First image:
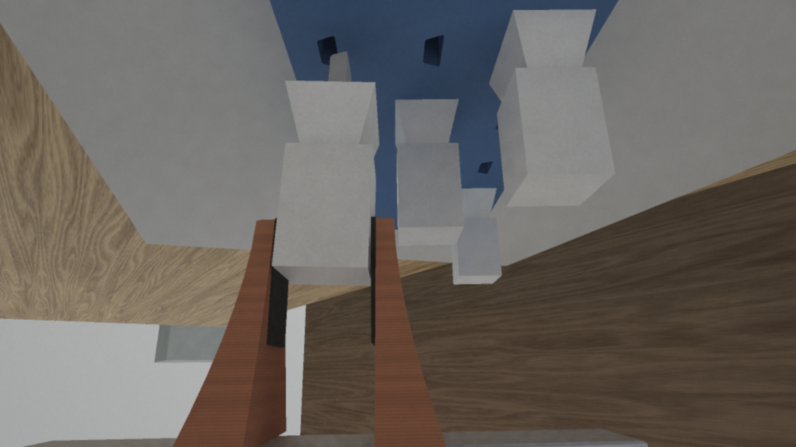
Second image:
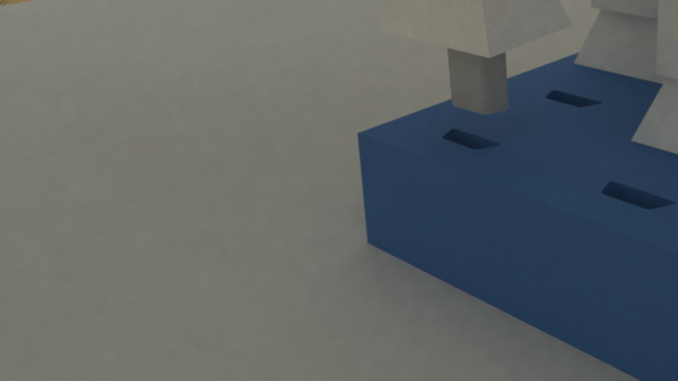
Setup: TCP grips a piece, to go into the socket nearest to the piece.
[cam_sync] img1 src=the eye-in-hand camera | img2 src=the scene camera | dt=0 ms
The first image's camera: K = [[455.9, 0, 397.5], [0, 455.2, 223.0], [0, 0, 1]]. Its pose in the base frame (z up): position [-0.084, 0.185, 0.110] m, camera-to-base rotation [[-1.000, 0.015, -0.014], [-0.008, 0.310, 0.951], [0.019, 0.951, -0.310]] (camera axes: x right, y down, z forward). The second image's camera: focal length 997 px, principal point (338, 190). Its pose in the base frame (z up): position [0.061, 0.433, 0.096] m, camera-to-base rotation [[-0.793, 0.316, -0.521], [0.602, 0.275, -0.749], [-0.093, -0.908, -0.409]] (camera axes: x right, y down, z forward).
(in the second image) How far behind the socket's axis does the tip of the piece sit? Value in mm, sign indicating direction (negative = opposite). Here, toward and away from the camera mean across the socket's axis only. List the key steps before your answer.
The second image: tip at (476, 106), socket at (467, 140)
The first image: tip at (341, 66), socket at (328, 52)
Let g be the gap along the axis, d the offset away from the second image's camera, and s the offset to the right in the second image
s ≈ 2.0 mm
In the second image it looks 6.6 mm out along the axis: 0.93 g + 0.37 d = 6.6
In the first image it looks 3.3 mm out along the axis: 0.78 g - 0.51 d + 0.35 s = 3.3
Solving: g = 5.7 mm, d = 3.6 mm
So: 3.6
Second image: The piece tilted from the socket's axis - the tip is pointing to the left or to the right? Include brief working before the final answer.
Tip at (476, 106)
20 mm back along its center line: (469, 9)
If it were straight, that would be at (472, 8)
The difference has a component of 2.9 px to the left
At about 5.25 px/mm, that's 2.9 / 5.25 = 0.6 mm
Its rear end leans asin(0.6 / 20) = 2° that way, so its tip points to the right
So: Right
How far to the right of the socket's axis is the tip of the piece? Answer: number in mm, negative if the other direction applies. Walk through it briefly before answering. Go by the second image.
Tip at (476, 106), socket at (467, 140)
Gap along the axis ≈ 5.7 mm
Pushed straight in, it lands at (477, 132)
Its miss has a component of 10.0 px to the right
Scale that way ≈ 5.0 px/mm
Offset = 10.0 / 5.0 = 2.0 mm
So: 2.0
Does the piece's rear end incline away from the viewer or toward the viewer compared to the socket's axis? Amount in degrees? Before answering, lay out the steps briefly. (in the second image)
If it were straight, the piece would be seen about 70° from end-on
It's seen about 69° from end-on
Its rear end leans 70 - 69 = 1° toward the viewer, so its tip points away from the viewer
So: 1° toward
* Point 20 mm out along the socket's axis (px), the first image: (326, 112)
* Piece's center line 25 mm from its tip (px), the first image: (335, 144)
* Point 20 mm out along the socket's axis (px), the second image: (463, 43)
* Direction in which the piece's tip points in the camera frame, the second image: [0.12, 0.90, 0.43]
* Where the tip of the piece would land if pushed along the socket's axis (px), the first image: (341, 49)
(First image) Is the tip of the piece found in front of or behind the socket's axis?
In front
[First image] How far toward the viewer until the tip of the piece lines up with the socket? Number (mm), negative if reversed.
-1.8
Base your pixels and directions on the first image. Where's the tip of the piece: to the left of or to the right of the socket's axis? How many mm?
3.7 mm right
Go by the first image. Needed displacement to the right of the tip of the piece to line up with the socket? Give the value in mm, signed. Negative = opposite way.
-3.7
